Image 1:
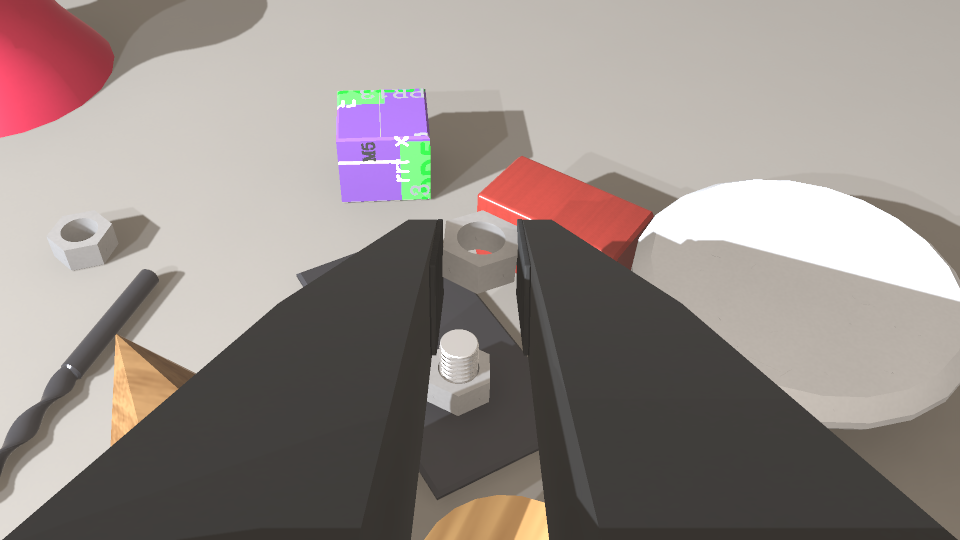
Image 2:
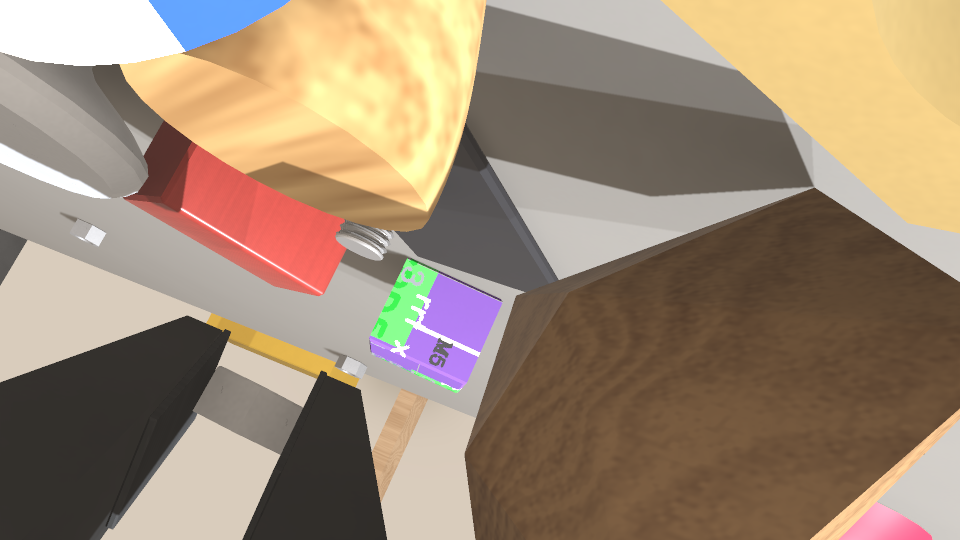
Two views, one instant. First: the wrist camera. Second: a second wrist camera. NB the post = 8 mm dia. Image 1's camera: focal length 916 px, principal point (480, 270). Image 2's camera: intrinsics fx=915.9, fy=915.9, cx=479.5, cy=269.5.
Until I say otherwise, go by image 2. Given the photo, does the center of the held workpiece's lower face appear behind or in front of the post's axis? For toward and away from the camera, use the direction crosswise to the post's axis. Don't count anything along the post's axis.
in front
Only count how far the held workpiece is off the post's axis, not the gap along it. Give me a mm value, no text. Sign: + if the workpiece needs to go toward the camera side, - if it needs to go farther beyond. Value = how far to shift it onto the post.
-2
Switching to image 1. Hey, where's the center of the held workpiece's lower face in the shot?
(478, 265)
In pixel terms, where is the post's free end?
(459, 342)
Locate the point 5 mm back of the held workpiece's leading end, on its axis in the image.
(480, 245)
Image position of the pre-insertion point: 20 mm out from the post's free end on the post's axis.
(460, 271)
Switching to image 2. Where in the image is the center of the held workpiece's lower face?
(262, 387)
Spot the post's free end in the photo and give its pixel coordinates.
(358, 248)
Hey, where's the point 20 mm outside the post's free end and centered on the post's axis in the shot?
(296, 373)
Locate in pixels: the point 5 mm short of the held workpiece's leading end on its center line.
(244, 420)
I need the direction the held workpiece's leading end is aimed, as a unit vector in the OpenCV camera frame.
[0.44, -0.87, 0.24]
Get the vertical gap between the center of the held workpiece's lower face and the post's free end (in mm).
24
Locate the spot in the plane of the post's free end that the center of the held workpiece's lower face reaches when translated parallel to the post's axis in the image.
(339, 235)
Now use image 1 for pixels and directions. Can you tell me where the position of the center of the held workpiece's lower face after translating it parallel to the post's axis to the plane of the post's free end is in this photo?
(475, 352)
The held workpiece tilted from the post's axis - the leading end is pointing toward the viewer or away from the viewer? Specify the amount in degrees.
0°
